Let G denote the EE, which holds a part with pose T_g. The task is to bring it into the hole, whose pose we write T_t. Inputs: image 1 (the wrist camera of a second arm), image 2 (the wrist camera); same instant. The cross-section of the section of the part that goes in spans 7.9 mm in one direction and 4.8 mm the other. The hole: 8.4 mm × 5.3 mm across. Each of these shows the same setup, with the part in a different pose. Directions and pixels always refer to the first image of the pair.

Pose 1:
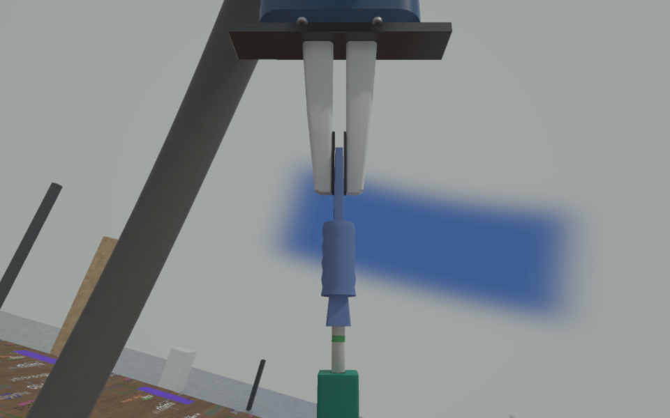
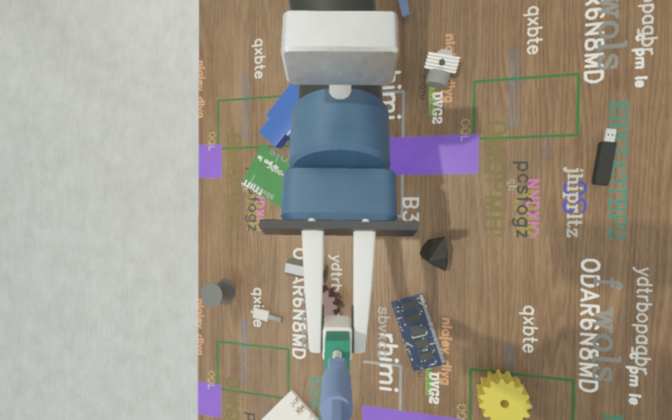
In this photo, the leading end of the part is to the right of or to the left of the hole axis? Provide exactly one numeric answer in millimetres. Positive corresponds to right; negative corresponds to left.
0
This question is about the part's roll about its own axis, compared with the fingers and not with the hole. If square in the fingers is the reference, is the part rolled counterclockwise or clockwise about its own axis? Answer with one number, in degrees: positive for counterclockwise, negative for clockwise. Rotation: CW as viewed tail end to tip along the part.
0.0
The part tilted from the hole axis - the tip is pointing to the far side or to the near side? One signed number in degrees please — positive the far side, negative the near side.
0.0
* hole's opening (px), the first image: (338, 372)

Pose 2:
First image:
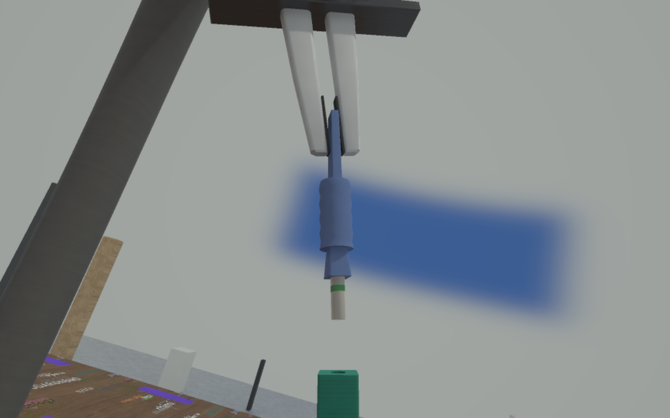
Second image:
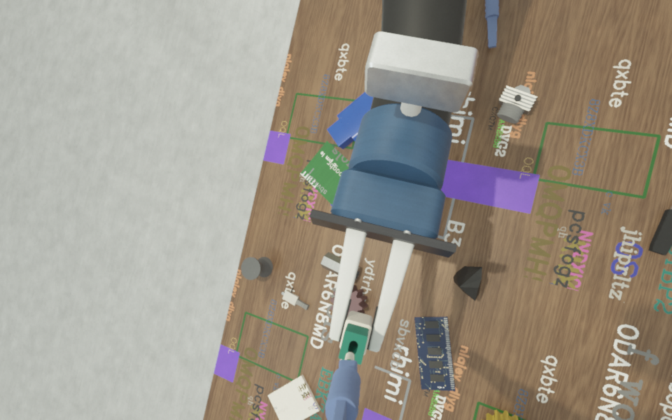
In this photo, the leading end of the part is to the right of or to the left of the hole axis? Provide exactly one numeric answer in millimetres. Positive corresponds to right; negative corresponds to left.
0
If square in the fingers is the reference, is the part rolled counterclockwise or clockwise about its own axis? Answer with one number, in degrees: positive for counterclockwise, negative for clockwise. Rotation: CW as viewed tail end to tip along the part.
0.0
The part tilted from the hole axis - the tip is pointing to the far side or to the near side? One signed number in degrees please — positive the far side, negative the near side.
-0.1
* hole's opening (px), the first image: (338, 372)

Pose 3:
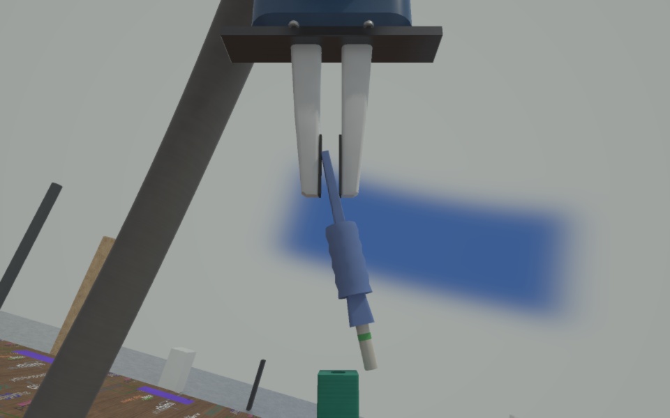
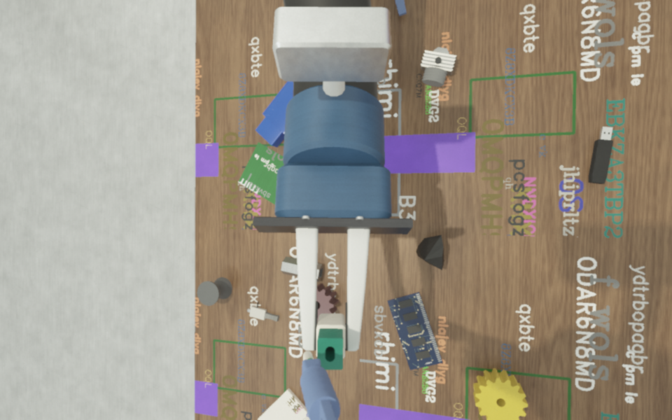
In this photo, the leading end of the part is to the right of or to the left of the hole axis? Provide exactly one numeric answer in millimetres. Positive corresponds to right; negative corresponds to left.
12
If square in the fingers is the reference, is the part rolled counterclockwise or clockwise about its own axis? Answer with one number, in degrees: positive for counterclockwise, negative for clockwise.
0.0
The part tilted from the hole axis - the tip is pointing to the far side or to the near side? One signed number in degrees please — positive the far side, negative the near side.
0.8
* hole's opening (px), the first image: (338, 372)

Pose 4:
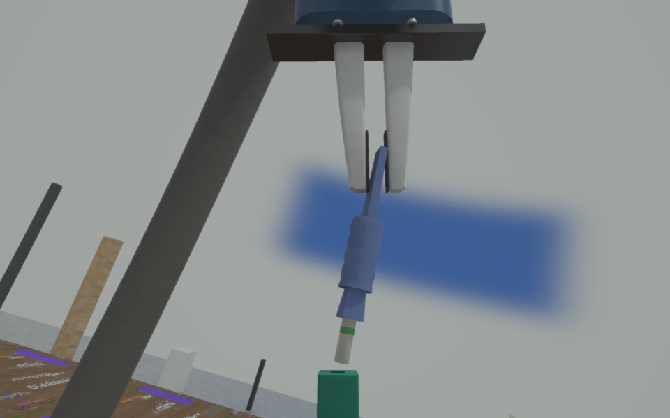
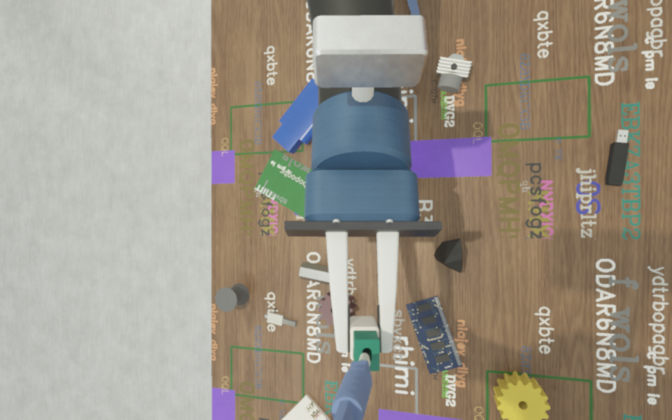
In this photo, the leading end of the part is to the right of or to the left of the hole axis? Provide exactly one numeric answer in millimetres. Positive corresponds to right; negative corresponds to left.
1
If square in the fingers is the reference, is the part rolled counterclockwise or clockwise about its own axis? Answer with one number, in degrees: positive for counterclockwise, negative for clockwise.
12.5
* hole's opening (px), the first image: (338, 372)

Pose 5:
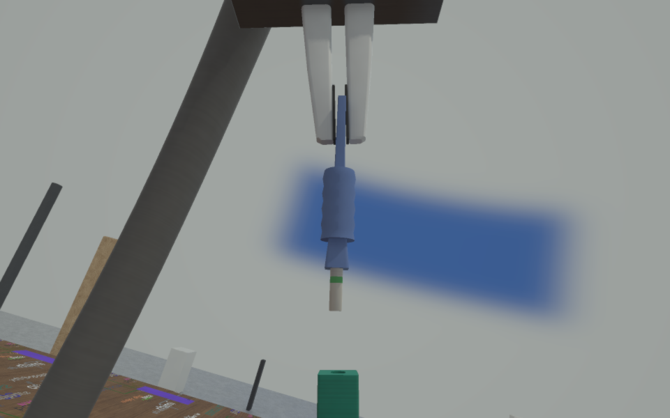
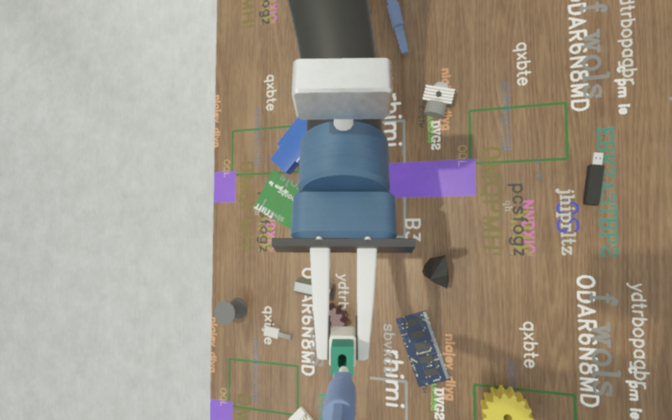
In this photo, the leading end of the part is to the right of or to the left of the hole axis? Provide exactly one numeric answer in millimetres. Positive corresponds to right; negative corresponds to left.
-1
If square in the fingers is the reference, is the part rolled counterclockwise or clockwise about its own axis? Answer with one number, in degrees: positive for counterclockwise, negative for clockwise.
1.7
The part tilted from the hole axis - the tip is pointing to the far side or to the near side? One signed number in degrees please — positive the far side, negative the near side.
3.8
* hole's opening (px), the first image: (338, 372)

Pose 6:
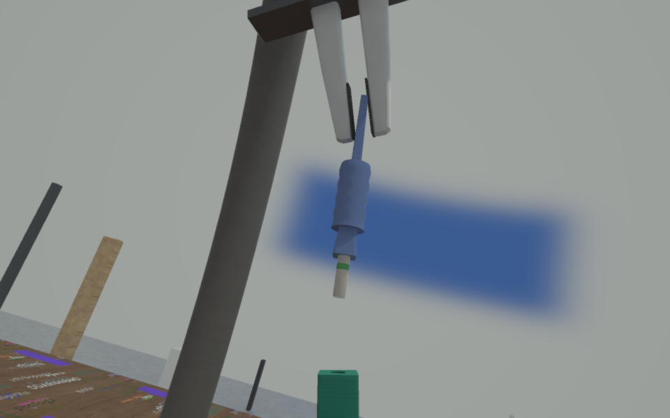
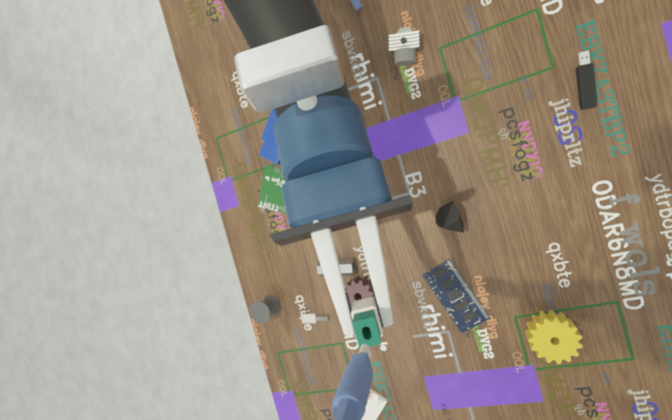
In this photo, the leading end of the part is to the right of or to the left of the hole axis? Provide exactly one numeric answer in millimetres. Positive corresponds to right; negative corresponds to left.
0
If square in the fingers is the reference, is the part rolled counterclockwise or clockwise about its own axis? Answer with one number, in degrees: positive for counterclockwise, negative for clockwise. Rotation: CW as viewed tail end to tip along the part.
16.5
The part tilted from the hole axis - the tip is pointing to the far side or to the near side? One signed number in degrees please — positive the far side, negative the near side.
0.0
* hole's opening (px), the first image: (338, 372)
